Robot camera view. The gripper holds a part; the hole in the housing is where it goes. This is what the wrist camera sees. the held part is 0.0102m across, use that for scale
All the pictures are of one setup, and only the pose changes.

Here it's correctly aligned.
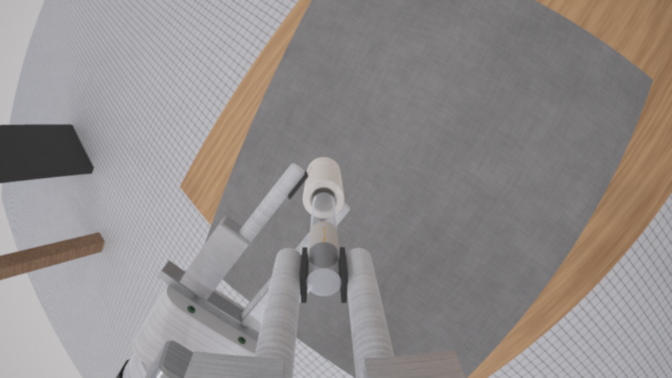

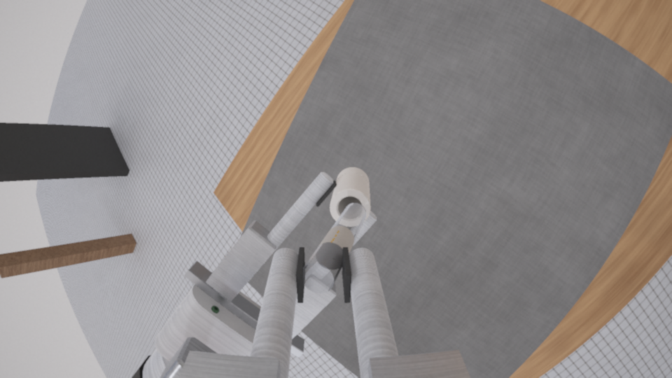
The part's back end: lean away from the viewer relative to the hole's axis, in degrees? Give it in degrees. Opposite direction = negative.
-2.8
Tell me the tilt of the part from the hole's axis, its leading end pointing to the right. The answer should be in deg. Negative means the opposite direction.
9.5
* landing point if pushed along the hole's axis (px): (356,208)
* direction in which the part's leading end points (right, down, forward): [0.25, -0.25, 0.94]

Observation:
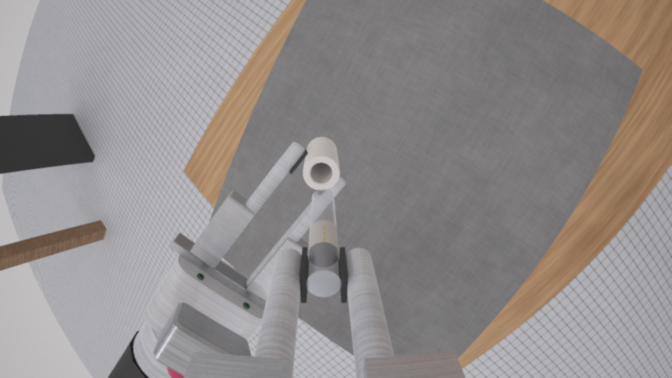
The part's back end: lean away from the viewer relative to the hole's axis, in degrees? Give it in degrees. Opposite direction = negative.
0.0
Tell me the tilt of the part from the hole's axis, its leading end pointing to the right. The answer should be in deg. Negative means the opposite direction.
-0.2
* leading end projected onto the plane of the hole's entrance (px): (323,178)
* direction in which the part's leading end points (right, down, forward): [-0.03, -0.39, 0.92]

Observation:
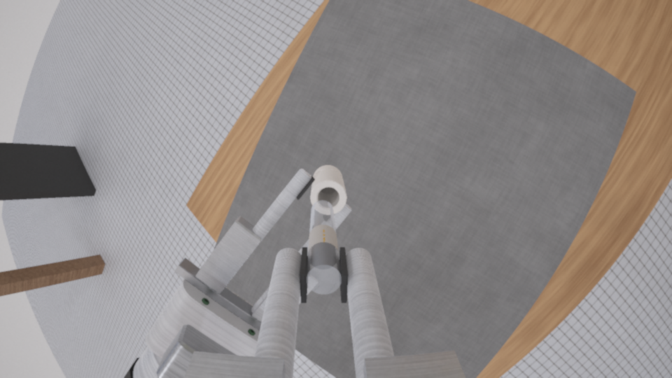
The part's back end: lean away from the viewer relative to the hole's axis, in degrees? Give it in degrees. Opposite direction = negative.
0.4
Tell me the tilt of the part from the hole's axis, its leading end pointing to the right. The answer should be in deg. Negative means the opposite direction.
-0.6
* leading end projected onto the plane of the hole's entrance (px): (322,195)
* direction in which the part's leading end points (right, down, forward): [-0.04, -0.27, 0.96]

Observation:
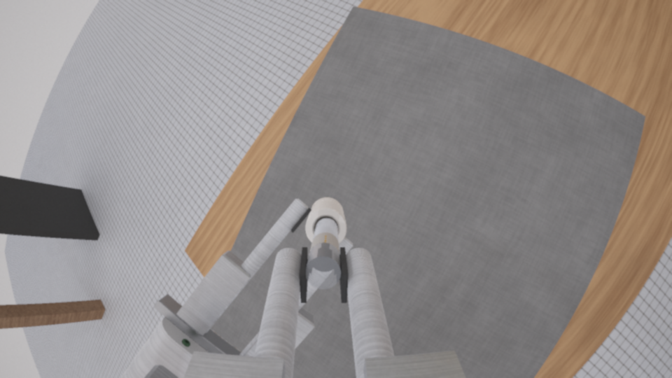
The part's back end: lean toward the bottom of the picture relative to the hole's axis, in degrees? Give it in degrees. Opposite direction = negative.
-0.2
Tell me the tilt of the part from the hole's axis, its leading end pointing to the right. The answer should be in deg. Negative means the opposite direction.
0.3
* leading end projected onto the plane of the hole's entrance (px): (326,228)
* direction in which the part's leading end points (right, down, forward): [0.00, -0.10, 1.00]
